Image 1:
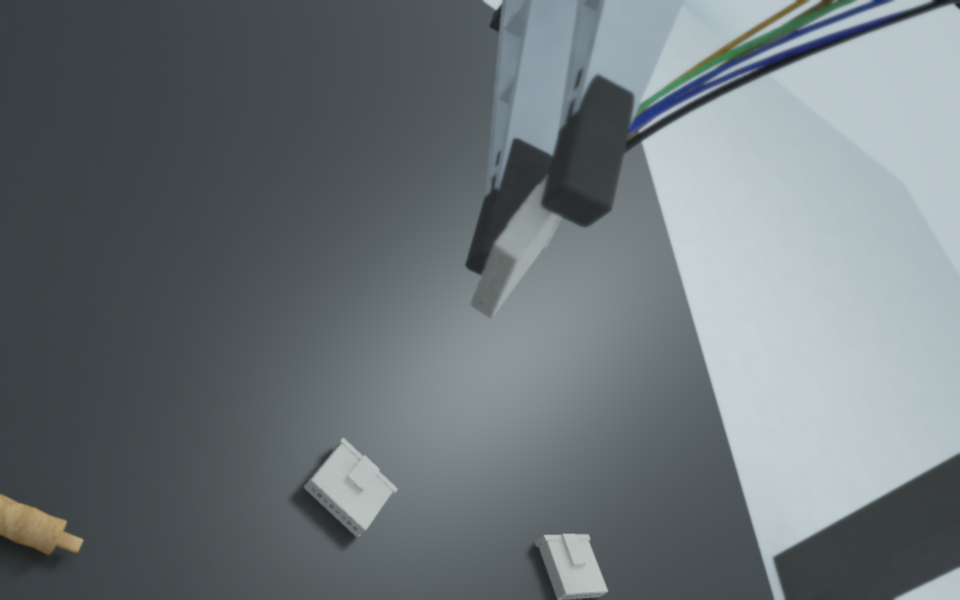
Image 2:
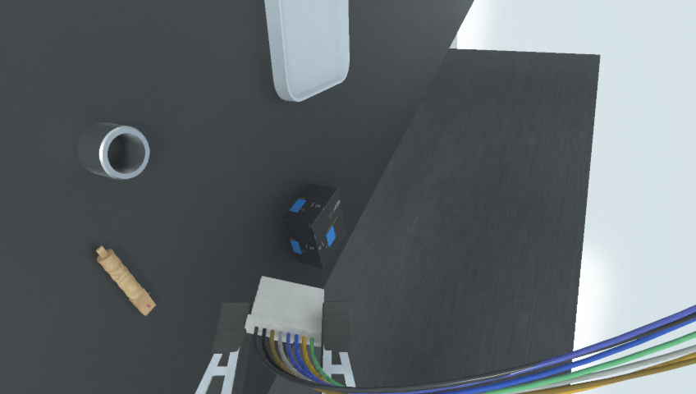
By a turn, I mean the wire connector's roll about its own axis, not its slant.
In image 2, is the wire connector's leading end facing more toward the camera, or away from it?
away
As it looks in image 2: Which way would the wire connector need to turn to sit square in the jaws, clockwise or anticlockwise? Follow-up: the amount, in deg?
anticlockwise, 16°
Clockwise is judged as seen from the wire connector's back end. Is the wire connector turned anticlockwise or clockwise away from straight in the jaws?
clockwise
